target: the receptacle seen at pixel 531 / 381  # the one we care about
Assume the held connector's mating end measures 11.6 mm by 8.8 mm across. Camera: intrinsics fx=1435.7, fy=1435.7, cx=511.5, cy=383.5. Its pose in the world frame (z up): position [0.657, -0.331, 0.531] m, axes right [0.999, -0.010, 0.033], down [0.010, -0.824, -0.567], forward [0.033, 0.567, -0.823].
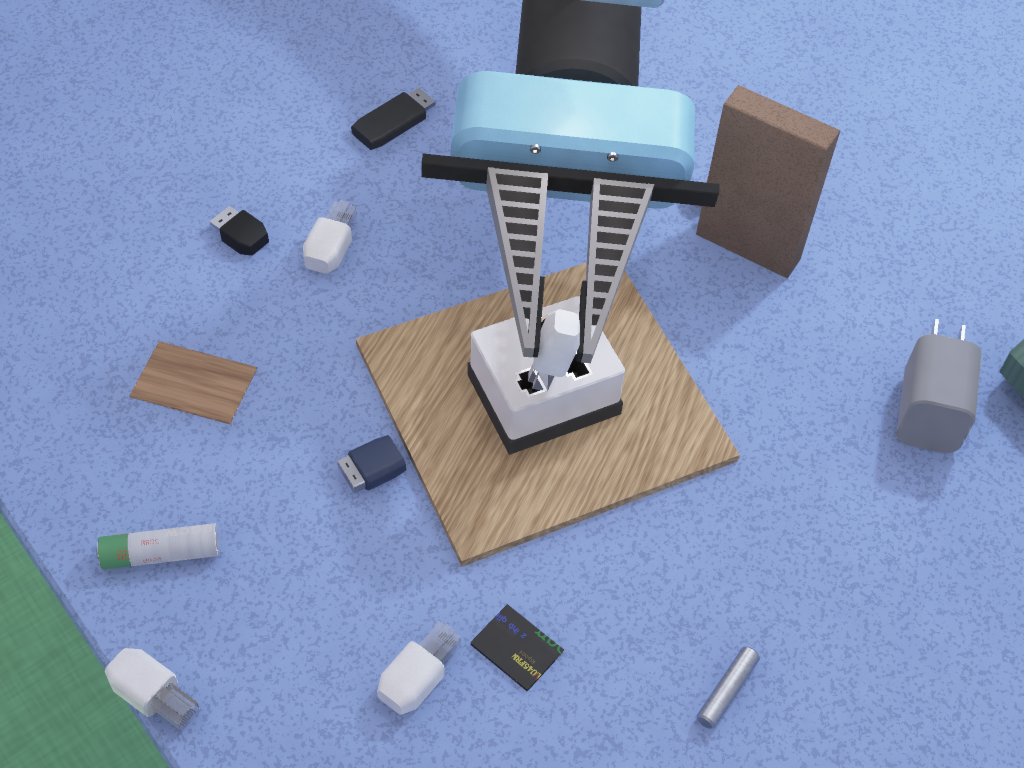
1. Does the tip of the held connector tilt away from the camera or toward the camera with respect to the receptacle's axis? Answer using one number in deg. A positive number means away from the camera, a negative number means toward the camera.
-4
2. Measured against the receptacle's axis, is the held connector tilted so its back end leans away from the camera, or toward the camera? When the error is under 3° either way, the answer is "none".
away
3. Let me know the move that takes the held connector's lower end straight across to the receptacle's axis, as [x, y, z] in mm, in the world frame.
[-3.4, 7.9, 0.0]
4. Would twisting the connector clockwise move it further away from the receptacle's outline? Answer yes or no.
Yes
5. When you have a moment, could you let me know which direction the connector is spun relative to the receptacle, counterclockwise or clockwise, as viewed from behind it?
Clockwise
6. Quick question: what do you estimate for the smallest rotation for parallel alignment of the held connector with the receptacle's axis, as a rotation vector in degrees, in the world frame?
[3, -13, 0]
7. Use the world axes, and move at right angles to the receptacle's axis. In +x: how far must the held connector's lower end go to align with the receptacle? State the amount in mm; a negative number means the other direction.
-3
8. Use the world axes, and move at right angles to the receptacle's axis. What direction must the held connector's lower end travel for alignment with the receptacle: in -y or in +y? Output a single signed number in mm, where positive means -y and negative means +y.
-8
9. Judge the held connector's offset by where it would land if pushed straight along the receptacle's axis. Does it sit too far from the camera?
No.
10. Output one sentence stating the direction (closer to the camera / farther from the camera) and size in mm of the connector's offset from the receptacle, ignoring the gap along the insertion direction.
The connector is 8 mm closer to the camera.
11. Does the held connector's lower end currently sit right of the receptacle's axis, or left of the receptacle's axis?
right
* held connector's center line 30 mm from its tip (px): [560, 337]
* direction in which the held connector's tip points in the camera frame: [-0.26, 0.59, 0.76]
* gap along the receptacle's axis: 13 mm
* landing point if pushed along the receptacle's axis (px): [539, 396]
